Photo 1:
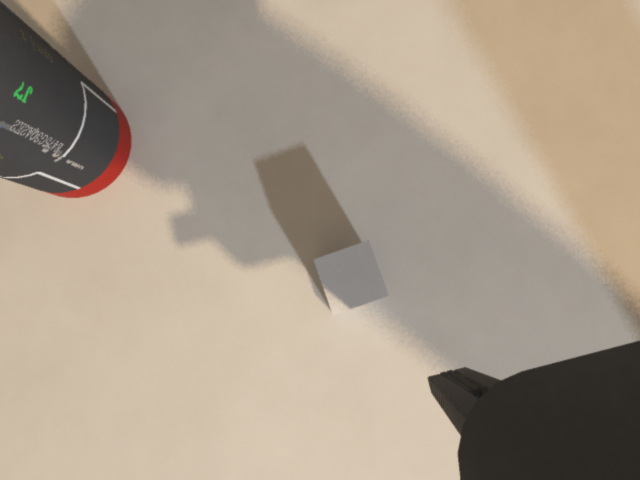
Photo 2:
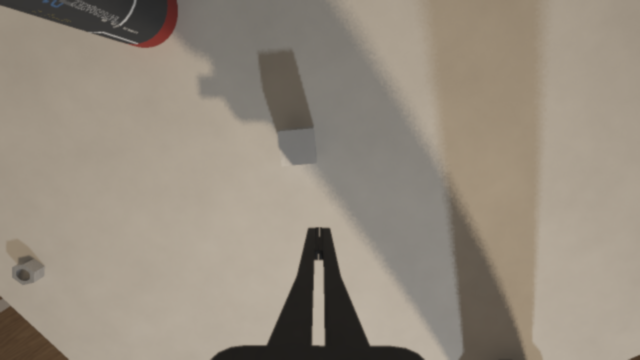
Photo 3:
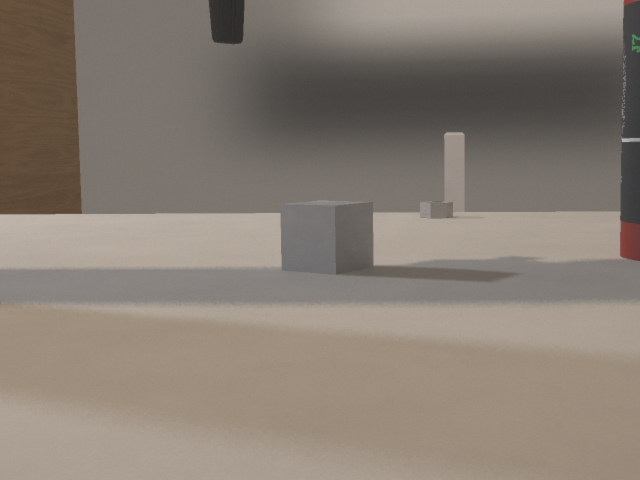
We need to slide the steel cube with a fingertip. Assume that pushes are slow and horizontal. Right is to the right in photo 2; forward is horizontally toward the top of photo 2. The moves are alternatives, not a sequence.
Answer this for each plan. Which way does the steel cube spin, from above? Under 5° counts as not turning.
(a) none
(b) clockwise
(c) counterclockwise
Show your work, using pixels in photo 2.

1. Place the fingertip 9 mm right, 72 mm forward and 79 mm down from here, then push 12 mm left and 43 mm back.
Center of mass: [298, 145]
Path: [330, 98] to [315, 154]
Looking along the push, its line passes 15 mm left of the center of mass.
Pushing on the left turns it clockwise.
Answer: b

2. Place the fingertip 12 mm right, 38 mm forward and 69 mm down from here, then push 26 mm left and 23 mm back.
Center of mass: [298, 145]
Path: [335, 144] to [301, 174]
Looking along the push, its line passes 18 mm left of the center of mass.
Pushing on the left turns it clockwise.
Answer: b

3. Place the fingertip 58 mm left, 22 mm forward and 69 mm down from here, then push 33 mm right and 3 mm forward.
Center of mass: [298, 145]
Path: [244, 166] to [286, 162]
Looking along the push, its line passes 12 mm right of the center of mass.
Pushing on the right turns it counterclockwise.
Answer: c

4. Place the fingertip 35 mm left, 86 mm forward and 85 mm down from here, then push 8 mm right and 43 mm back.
Center of mass: [298, 145]
Path: [273, 79] to [285, 136]
Looking along the push, its line passes 10 mm right of the center of mass.
Pushing on the right turns it counterclockwise.
Answer: c

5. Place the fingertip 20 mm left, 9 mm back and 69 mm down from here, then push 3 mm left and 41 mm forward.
Center of mass: [298, 145]
Path: [294, 203] to [288, 153]
Looking along the push, its line passes 8 mm left of the center of mass.
Pushing on the left turns it clockwise.
Answer: b

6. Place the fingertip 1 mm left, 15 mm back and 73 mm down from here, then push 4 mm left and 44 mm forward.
Center of mass: [298, 145]
Path: [318, 209] to [313, 156]
Looking along the push, its line passes 11 mm right of the center of mass.
Pushing on the right turns it counterclockwise.
Answer: c
